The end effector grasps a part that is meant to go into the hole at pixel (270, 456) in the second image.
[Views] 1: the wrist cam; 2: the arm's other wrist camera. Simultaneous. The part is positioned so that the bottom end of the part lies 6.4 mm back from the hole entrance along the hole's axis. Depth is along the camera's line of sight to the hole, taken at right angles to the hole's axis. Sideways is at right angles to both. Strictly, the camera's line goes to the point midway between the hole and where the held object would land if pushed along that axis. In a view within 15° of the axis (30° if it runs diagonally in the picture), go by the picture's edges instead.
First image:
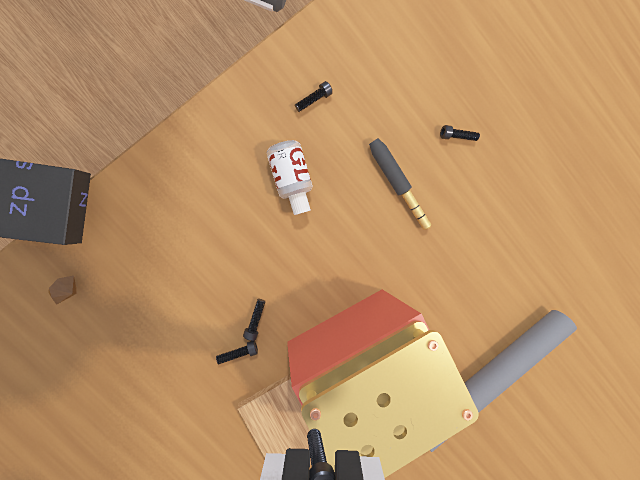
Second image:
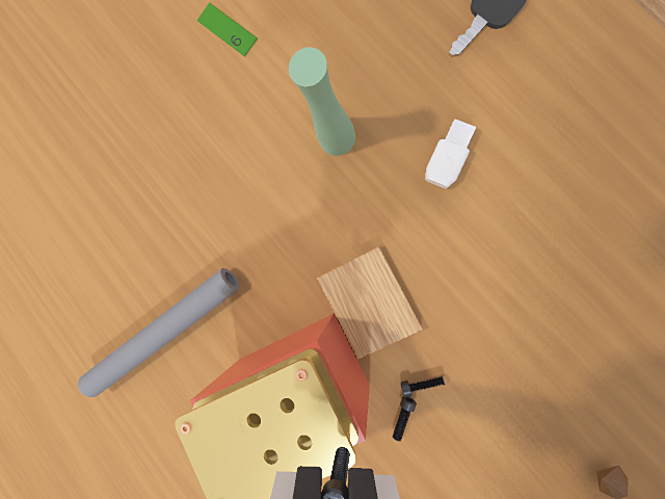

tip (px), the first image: (313, 435)
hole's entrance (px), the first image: (383, 400)
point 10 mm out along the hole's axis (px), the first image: (391, 413)
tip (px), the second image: (342, 453)
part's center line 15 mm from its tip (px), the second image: (338, 480)
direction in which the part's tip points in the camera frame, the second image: [0.16, 0.01, 0.99]
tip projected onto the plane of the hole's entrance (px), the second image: (344, 443)
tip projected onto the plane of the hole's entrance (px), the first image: (312, 425)

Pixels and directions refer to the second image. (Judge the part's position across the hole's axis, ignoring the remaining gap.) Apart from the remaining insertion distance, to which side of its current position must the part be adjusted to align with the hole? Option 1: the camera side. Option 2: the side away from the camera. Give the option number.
2

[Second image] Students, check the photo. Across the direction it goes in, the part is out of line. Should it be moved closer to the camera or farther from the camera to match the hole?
Farther
